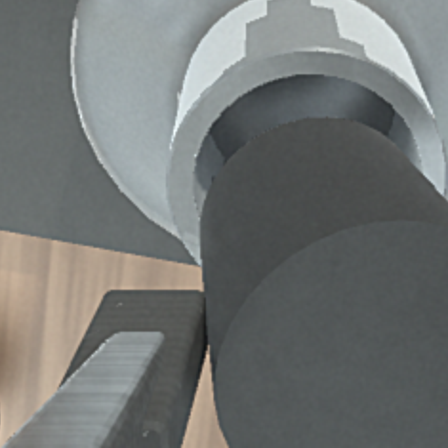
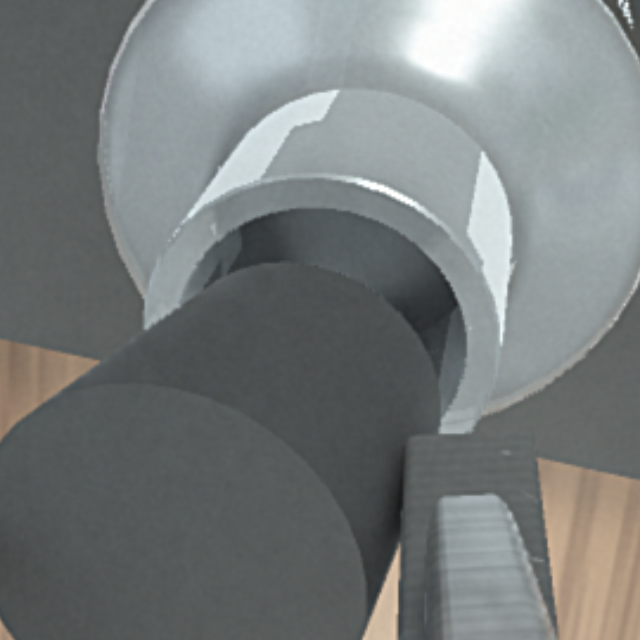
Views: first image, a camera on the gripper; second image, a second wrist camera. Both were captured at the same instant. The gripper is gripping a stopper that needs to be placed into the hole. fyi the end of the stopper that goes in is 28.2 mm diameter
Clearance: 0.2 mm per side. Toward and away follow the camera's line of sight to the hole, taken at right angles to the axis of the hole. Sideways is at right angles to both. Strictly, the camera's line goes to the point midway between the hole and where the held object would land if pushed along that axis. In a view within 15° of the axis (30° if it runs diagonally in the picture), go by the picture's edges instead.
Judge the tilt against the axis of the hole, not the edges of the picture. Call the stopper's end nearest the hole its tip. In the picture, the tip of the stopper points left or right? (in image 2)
right

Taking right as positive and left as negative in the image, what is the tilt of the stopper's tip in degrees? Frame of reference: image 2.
10°
